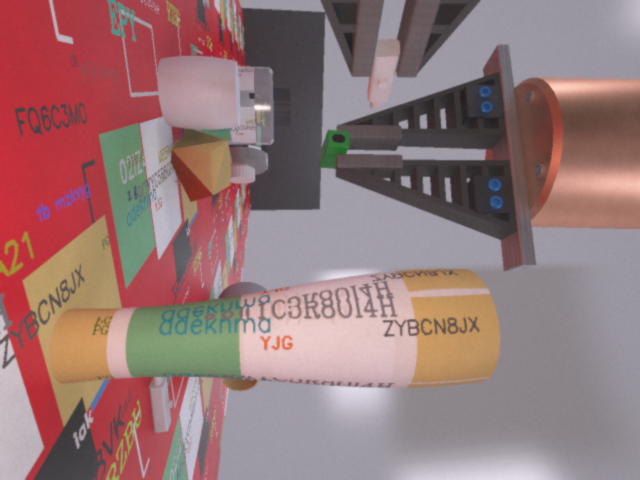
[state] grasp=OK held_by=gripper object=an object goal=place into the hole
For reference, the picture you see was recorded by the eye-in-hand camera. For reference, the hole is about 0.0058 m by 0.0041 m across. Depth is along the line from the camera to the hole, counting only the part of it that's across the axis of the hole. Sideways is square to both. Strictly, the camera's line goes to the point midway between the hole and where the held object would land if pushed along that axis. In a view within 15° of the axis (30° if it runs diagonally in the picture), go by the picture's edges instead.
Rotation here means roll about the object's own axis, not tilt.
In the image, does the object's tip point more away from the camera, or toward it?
Away
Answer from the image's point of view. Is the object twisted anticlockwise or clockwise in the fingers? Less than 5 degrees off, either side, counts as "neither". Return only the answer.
neither
